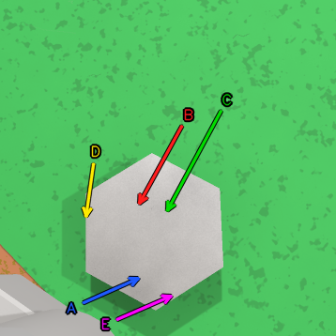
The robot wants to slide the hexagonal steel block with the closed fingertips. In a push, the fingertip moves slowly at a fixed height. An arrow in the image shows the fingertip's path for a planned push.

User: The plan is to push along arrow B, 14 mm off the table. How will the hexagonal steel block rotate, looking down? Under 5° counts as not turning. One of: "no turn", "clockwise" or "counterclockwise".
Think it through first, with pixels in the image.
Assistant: The push goes from (181, 126) to (139, 202).
In the image, it goes mostly down.
The center of mass is at (154, 231).
The push's line passes left of the center of mass.
Pushing down, left of the center of mass, turns it counterclockwise.
Answer: counterclockwise
